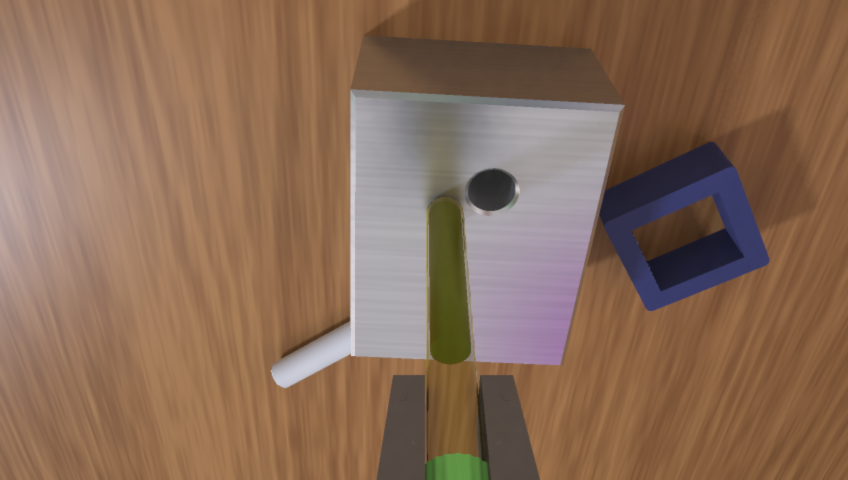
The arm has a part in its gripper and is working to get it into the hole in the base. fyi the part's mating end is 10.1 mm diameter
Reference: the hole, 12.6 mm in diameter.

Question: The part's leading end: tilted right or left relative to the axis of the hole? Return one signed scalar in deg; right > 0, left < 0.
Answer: 0
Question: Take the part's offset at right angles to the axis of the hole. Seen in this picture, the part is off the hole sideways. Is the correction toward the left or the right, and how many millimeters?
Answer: Toward the right, 13 mm
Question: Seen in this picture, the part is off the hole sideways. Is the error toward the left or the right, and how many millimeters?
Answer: Toward the left, 13 mm
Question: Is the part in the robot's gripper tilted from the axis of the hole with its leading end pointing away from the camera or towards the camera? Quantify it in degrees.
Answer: Towards, 3 degrees
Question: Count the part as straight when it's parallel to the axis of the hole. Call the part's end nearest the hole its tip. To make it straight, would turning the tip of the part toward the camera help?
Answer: No
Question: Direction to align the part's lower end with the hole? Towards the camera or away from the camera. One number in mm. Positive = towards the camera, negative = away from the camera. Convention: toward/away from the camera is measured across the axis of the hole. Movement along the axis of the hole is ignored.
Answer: 4
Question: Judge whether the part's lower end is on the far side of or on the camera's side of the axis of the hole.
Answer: Far side
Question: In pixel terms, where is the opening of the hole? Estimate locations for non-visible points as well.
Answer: (491, 192)
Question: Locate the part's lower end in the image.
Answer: (444, 211)
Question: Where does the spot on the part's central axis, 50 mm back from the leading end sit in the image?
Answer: (450, 348)
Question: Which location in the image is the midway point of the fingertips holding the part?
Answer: (451, 398)
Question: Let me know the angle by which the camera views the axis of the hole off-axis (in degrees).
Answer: 31 degrees
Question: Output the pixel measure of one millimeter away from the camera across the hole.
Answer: 3.3
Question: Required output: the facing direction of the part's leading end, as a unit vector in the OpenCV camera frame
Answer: [0.00, -0.60, 0.80]
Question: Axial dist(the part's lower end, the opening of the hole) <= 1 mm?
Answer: Yes
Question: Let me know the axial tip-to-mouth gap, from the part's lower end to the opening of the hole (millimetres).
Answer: 0 mm
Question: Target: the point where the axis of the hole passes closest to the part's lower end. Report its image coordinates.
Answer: (492, 193)
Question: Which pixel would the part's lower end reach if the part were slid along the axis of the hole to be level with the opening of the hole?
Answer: (444, 210)
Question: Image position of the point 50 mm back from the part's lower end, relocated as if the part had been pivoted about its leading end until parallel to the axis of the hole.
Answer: (450, 339)
